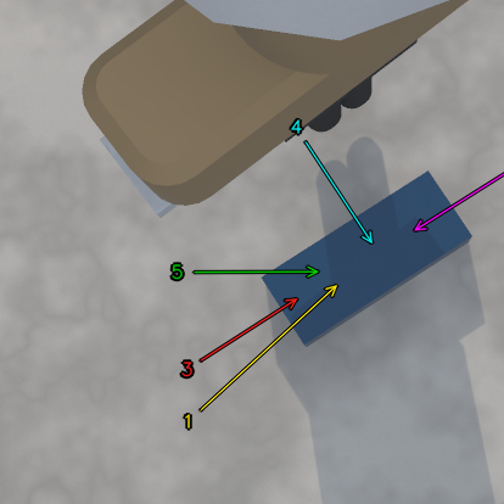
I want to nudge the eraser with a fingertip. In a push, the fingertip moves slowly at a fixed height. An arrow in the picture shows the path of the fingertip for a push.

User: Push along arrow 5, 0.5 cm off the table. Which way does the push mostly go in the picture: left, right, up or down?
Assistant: right

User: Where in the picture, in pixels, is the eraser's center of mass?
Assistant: (366, 259)

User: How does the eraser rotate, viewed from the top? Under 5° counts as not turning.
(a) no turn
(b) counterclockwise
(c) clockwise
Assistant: b
